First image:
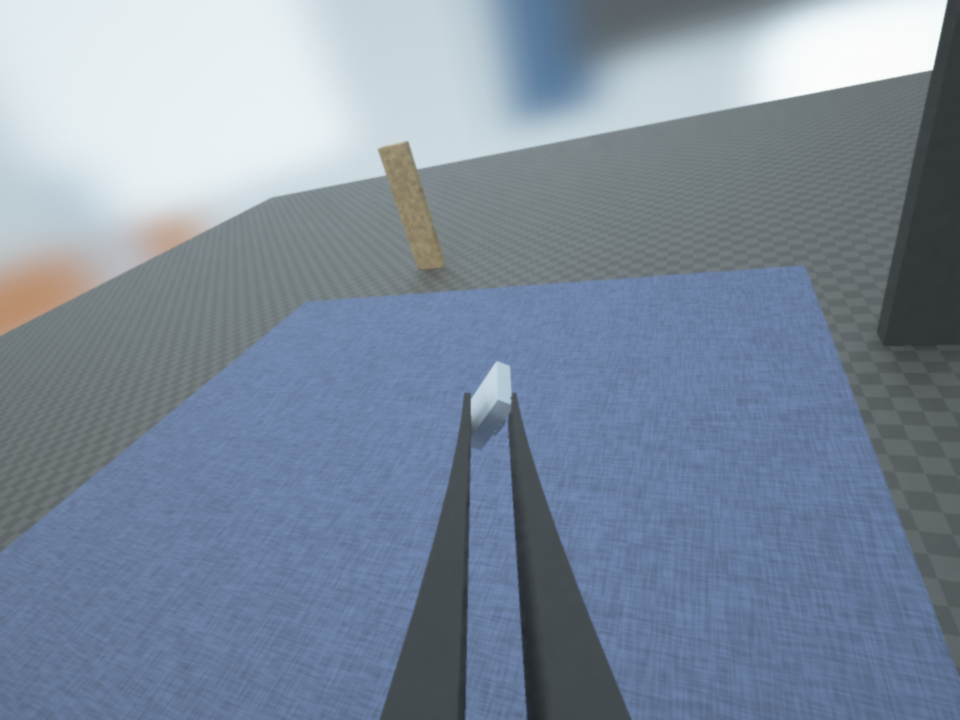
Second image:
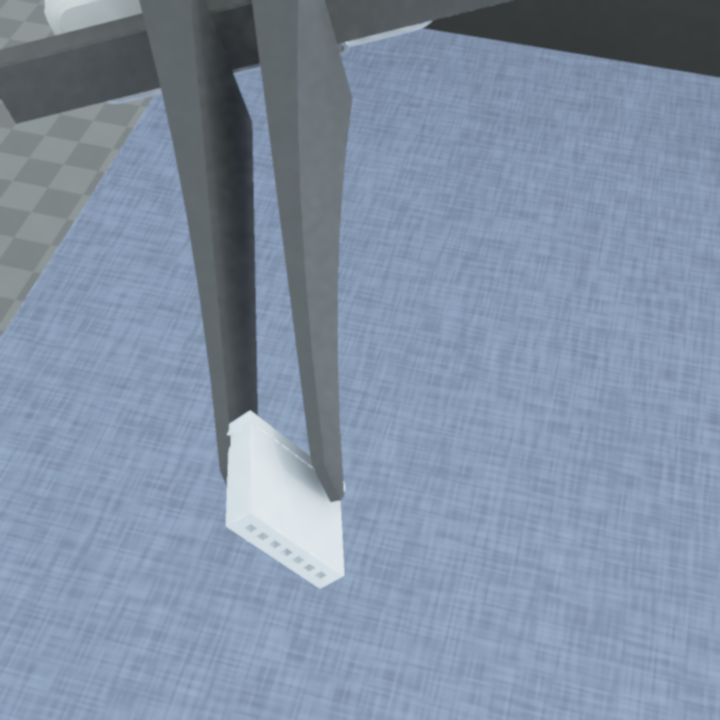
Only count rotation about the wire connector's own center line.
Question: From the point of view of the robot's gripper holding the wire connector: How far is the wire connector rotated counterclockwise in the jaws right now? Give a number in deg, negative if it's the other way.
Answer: -26

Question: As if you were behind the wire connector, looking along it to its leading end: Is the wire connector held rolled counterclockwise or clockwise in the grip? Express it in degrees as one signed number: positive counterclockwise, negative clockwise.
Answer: -26

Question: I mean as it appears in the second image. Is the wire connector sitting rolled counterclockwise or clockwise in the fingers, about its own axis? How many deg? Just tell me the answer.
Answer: 26° counterclockwise

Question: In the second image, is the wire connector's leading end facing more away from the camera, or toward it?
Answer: toward
